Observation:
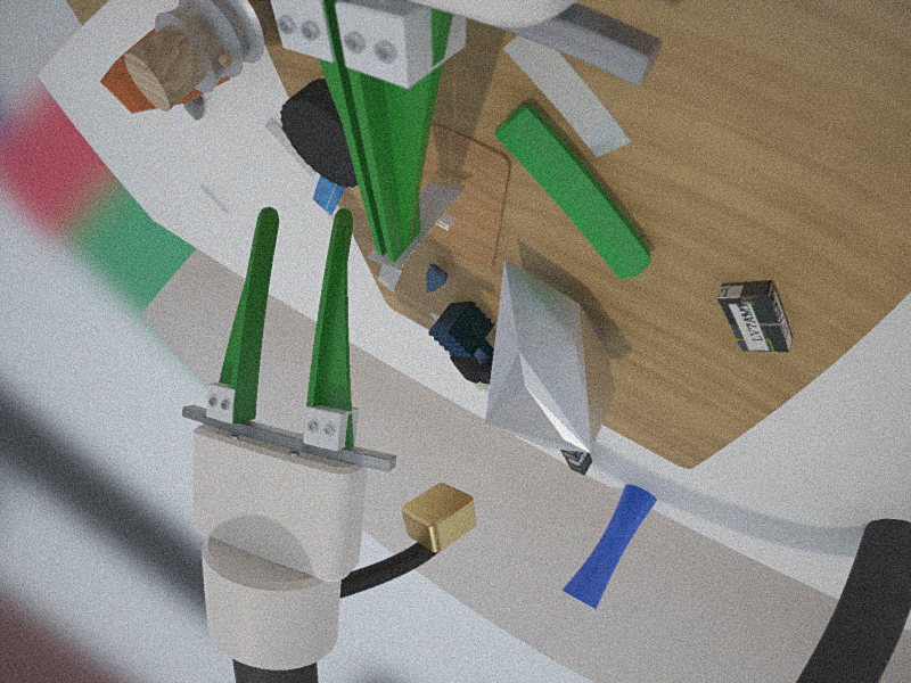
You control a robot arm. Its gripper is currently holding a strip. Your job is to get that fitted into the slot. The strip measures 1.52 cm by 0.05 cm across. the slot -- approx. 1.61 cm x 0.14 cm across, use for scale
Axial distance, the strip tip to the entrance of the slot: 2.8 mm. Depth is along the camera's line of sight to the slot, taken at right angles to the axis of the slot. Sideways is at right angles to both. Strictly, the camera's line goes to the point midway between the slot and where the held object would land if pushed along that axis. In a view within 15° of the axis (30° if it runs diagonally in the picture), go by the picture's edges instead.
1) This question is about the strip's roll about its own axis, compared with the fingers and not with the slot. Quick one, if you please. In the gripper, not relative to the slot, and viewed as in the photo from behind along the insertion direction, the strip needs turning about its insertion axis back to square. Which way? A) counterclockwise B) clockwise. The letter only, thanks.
B
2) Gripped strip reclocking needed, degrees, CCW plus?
-13.7°
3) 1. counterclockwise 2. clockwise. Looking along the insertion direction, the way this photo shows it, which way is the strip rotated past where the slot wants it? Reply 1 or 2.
1
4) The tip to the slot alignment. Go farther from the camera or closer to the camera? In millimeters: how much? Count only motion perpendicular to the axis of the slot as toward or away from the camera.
farther, 40 mm
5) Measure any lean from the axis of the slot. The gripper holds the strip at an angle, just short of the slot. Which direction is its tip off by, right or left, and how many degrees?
Left, 2.4 degrees
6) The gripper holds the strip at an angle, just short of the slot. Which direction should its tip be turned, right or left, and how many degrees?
Right, 2.4 degrees
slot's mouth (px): (431, 219)
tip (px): (450, 180)
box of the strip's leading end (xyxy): [435, 176, 465, 185]
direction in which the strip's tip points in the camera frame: [0.53, -0.79, 0.30]
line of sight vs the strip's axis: 56.8°
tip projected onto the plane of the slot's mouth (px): (454, 176)
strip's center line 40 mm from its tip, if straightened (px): (388, 248)
